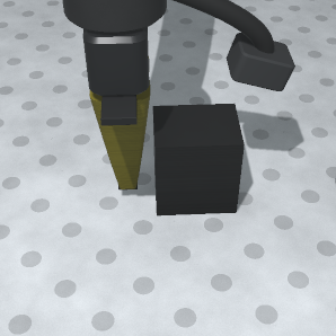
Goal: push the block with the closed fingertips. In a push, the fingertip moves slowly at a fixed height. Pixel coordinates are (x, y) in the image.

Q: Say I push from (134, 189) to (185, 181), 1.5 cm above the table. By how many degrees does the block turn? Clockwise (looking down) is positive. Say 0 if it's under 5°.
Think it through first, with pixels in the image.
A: In the image, it goes mostly right.
The center of mass is at (195, 160). Projected to the push's height, it's at (194, 179).
The push's line passes through the center of mass.
Pushing right, through the center of mass, slides it with almost no turn.
Answer: 0
